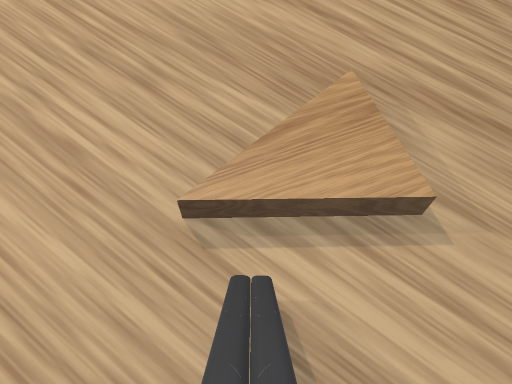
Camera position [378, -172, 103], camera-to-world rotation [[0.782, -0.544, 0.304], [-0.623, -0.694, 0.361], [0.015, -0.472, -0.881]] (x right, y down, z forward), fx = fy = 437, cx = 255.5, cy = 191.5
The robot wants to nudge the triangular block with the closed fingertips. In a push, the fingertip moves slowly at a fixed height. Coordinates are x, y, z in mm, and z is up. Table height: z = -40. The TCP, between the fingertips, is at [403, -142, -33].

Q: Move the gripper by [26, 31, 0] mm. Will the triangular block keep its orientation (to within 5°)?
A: No.
